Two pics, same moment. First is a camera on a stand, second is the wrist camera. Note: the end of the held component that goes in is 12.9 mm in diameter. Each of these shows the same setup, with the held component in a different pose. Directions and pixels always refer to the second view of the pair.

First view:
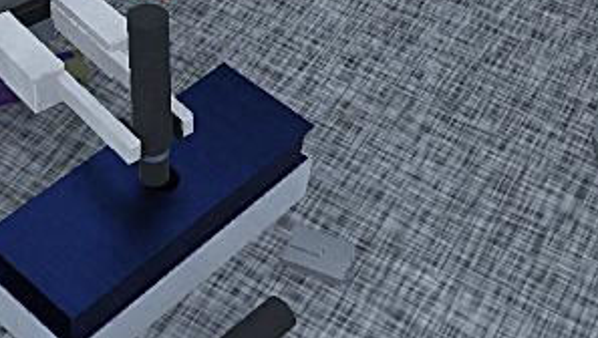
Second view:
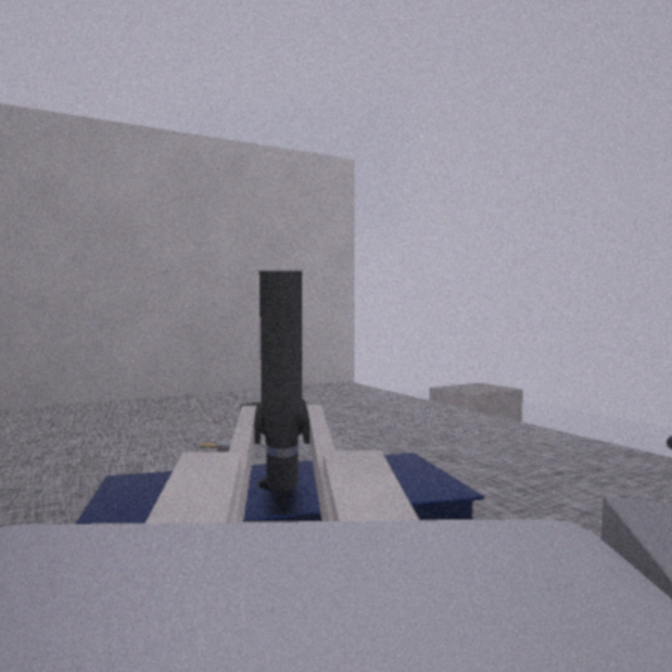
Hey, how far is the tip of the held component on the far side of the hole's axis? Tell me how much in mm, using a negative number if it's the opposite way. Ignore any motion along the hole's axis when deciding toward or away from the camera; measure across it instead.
-2.1
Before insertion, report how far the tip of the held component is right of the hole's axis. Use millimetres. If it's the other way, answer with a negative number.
+2.5
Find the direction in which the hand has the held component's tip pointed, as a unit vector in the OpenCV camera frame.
[0.01, 0.98, 0.19]
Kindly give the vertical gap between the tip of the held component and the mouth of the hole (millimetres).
0.9 mm

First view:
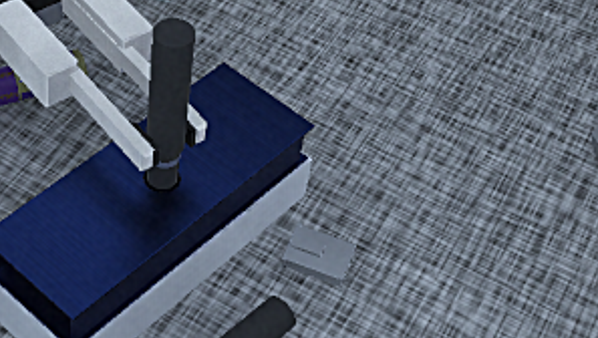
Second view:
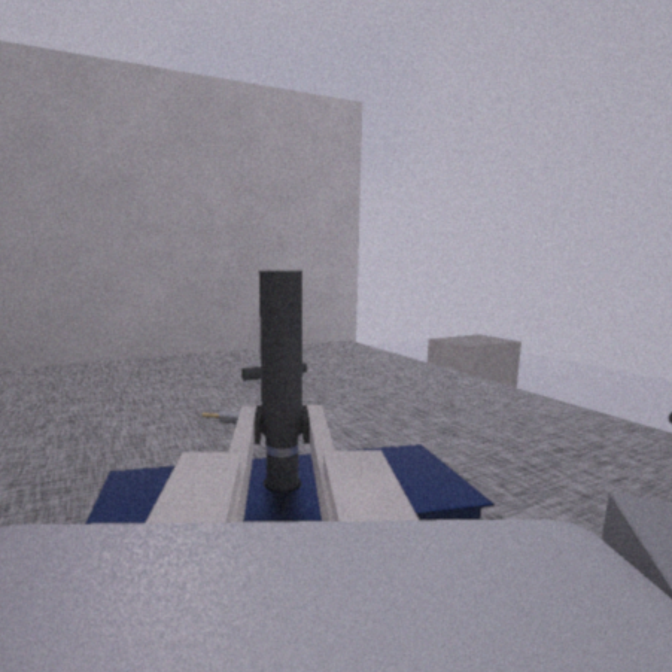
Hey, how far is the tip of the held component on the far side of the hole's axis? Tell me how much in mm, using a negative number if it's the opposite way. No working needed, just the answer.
0.0
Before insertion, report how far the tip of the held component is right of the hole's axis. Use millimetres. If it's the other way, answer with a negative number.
0.0
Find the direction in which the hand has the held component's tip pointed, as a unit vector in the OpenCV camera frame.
[0.01, 0.98, 0.19]
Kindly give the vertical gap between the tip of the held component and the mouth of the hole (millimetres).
0.1 mm

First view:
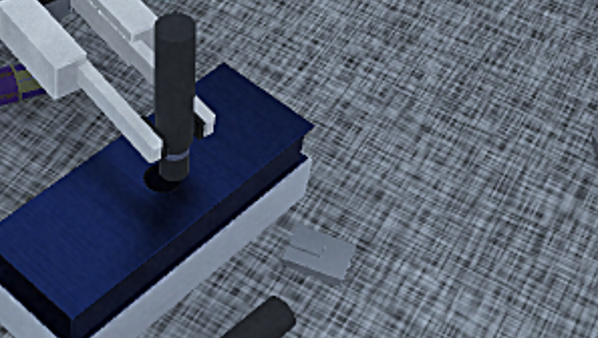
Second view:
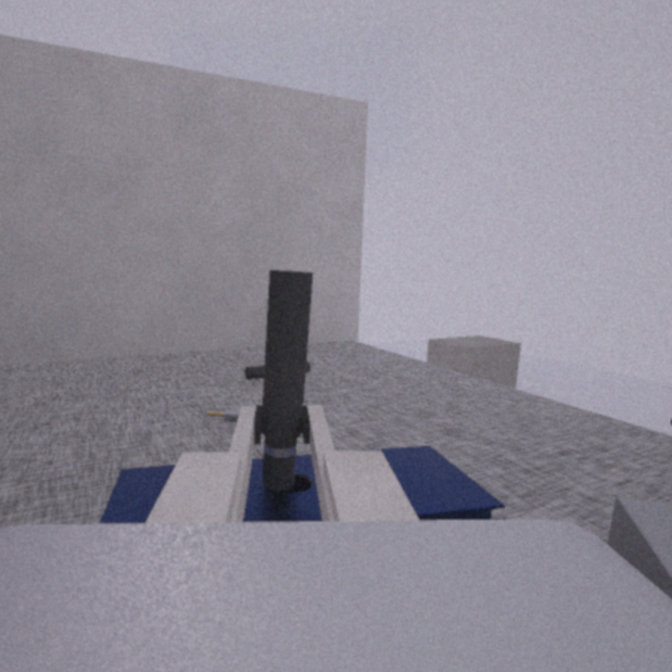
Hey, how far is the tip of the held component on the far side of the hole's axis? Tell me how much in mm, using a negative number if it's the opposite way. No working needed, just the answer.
-0.7
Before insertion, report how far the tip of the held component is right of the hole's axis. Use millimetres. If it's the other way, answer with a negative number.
-6.4
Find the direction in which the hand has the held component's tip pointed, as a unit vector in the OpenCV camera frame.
[-0.06, 0.98, 0.21]
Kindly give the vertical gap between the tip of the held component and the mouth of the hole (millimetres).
0.5 mm
